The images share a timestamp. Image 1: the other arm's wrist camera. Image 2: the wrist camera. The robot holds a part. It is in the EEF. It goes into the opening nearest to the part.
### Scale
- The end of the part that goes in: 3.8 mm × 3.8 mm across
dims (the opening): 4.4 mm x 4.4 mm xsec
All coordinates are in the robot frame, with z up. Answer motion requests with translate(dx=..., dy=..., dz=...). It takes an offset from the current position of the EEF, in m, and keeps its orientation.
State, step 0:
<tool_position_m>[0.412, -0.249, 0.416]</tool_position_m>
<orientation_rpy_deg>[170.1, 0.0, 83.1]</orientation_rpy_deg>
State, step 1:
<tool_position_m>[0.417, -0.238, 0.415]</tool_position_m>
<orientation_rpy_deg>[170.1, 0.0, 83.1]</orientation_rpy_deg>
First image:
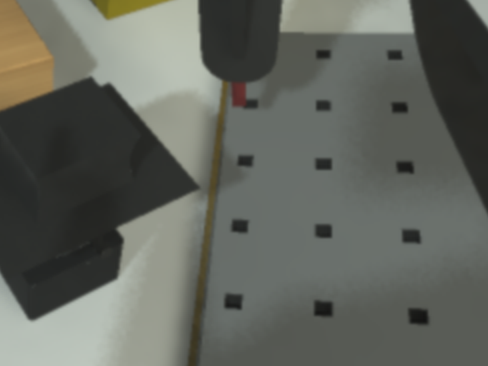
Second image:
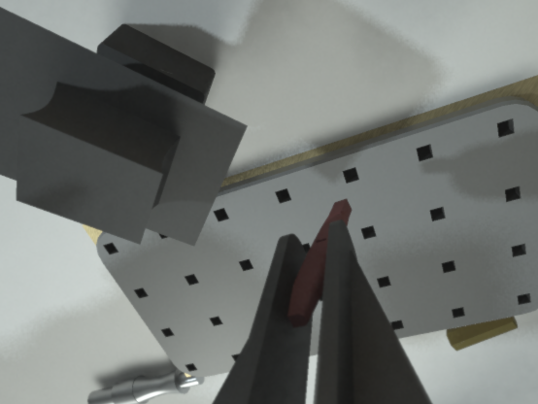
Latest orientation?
[170.1, 0.0, 83.1]
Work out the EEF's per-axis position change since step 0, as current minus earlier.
[0.005, 0.011, -0.001]
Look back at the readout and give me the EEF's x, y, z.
[0.417, -0.238, 0.415]
